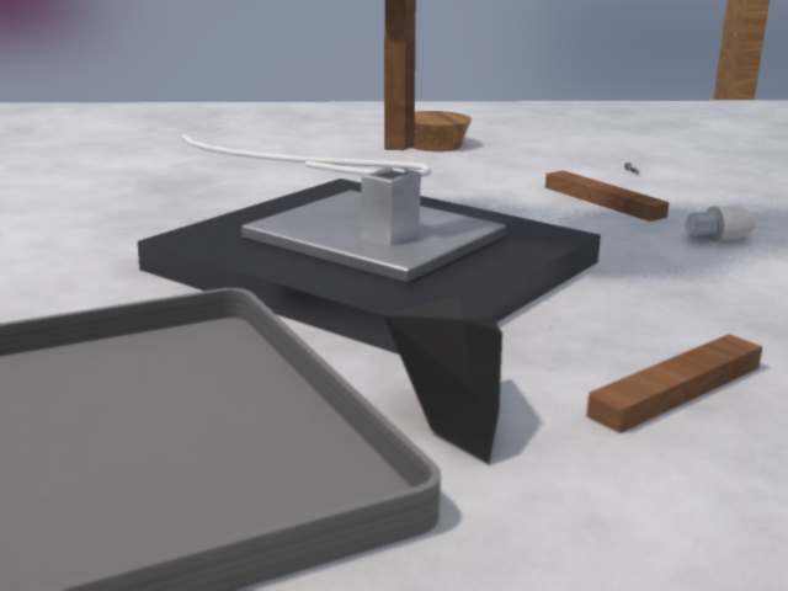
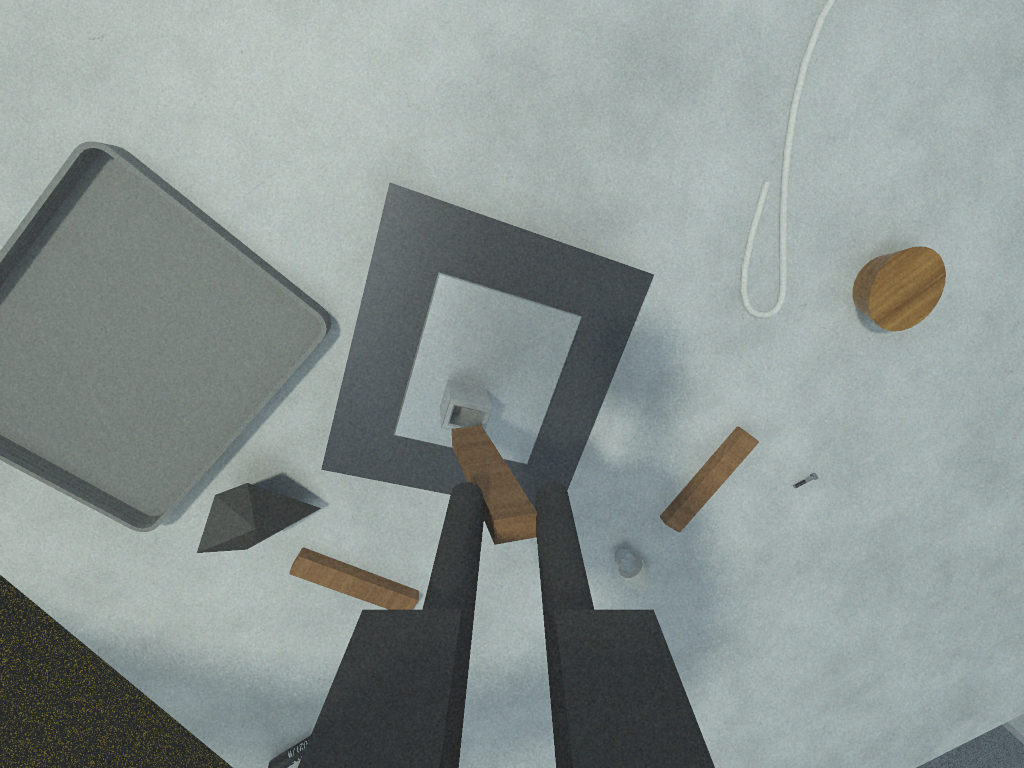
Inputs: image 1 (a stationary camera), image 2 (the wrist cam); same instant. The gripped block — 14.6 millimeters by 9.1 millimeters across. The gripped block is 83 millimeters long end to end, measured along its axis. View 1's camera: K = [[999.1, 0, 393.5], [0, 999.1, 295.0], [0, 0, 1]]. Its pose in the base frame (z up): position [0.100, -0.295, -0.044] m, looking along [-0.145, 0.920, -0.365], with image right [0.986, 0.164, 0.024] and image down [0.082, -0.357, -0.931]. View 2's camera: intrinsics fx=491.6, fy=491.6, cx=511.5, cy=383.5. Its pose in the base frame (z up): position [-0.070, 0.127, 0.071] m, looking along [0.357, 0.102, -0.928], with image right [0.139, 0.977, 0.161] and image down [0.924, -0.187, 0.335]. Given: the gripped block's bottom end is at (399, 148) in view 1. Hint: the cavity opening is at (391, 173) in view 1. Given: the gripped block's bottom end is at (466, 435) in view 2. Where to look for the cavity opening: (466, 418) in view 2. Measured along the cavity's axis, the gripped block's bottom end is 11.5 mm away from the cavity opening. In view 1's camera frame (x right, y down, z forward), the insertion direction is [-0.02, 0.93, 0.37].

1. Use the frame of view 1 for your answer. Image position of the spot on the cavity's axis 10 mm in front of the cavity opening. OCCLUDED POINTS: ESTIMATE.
(392, 150)
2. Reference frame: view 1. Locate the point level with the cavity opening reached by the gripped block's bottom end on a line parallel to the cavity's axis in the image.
(398, 174)
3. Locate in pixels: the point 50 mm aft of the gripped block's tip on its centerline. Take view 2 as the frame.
(491, 483)
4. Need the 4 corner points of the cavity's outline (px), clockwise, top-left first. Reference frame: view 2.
(454, 406), (484, 413), (478, 430), (449, 423)
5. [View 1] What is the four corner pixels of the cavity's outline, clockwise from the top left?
(372, 174), (392, 168), (410, 171), (390, 178)
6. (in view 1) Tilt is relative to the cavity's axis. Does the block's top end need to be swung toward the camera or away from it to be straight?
The top end needs to be swung toward the camera.
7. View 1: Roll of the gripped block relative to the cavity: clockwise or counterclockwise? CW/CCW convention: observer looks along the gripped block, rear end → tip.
counterclockwise
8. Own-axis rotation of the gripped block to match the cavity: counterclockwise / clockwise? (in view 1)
clockwise
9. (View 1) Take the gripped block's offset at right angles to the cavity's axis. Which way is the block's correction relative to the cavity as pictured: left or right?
Left
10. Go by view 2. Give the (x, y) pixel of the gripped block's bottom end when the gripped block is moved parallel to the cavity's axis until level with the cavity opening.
(465, 425)
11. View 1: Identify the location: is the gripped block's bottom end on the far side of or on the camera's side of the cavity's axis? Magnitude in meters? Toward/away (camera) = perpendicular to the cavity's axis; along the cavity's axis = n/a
camera's side, 0.0021 m
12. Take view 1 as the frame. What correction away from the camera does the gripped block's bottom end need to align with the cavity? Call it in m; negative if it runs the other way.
0.0021
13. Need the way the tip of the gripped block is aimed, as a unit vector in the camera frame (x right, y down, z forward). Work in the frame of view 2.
[-0.28, -0.27, 0.92]
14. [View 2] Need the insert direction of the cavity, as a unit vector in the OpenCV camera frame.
[-0.16, -0.34, 0.93]
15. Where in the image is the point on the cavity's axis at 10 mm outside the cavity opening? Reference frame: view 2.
(468, 427)
